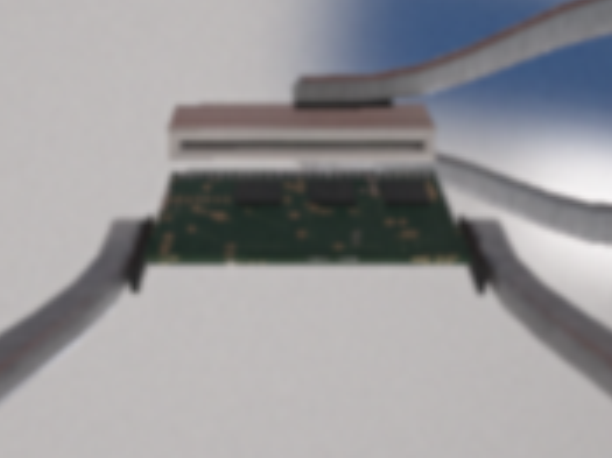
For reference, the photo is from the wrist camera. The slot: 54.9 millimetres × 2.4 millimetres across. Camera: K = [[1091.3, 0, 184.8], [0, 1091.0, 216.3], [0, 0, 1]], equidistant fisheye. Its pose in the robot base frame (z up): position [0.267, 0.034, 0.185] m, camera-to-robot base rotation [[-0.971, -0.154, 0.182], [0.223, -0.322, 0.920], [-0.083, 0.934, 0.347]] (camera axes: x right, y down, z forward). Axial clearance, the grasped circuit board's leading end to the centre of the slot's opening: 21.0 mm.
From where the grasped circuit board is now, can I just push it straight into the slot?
Yes. It's lined up and straight, so slide it straight in.

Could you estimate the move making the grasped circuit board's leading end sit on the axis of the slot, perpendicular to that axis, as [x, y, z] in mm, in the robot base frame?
[0.0, 0.0, 0.0]

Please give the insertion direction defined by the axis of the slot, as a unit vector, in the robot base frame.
[0.14, 0.99, 0.00]

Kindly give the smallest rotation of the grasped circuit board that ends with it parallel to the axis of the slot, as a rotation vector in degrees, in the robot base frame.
[0, 0, 0]
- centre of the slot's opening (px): x=301, y=144
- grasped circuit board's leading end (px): x=303, y=173
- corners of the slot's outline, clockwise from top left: x=179, y=140, x=424, y=139, x=423, y=150, x=179, y=150
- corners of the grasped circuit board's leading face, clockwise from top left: x=175, y=170, x=431, y=170, x=431, y=177, x=175, y=177
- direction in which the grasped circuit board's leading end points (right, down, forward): [0.09, -0.34, 0.94]
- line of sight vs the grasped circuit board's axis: 18 deg
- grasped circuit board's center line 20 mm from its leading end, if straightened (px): x=305, y=206
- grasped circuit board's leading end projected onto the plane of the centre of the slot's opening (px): x=301, y=144
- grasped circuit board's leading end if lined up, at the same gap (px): x=303, y=173
